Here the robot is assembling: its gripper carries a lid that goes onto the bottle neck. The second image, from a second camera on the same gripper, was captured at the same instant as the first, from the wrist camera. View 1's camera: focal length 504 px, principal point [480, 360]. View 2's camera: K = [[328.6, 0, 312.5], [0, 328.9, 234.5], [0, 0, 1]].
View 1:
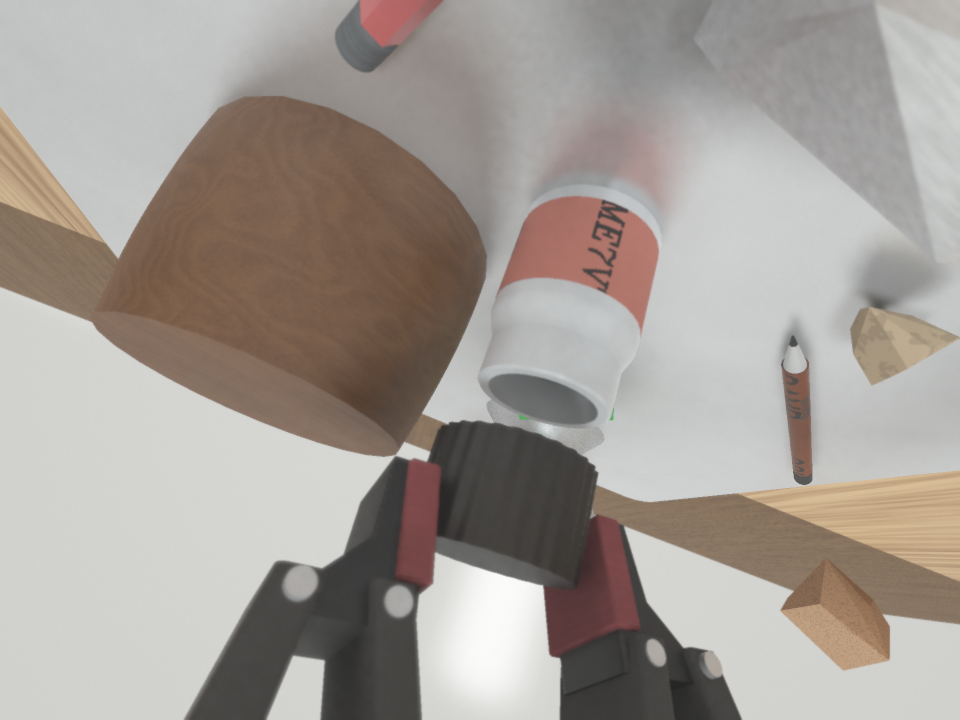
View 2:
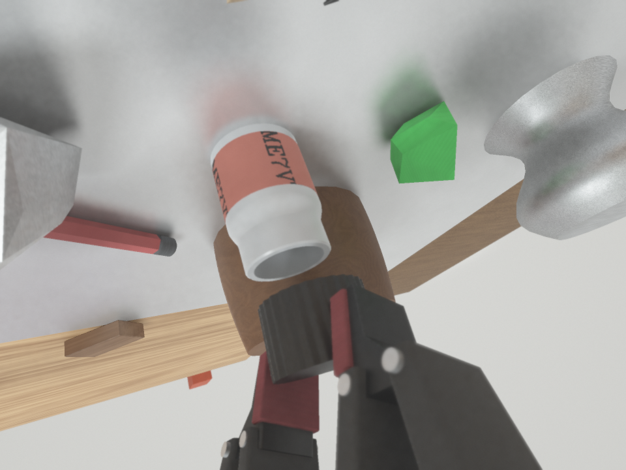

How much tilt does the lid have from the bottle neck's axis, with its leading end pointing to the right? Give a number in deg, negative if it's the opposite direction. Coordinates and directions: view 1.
-2
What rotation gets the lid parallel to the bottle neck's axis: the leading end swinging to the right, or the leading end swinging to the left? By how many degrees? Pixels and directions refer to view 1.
2° right
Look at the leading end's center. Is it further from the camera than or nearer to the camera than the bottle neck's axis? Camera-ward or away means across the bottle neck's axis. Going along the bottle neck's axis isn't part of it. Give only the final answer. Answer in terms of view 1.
further
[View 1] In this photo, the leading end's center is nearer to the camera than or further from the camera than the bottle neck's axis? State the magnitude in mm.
4.2 mm further
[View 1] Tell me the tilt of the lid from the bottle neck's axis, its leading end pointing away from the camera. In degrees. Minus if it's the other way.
+3
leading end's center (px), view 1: [515, 456]
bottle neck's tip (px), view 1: [541, 400]
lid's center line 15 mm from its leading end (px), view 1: [498, 519]
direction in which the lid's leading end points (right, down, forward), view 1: [0.28, -0.85, 0.45]
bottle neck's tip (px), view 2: [289, 263]
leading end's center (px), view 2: [311, 297]
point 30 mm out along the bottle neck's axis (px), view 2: [315, 344]
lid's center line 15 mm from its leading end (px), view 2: [322, 338]
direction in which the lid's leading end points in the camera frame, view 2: [-0.27, -0.85, 0.44]
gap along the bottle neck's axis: 13.9 mm
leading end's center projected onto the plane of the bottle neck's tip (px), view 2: [299, 263]
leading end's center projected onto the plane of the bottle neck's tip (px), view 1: [531, 403]
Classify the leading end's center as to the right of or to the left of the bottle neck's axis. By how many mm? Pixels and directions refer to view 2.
3.5 mm right
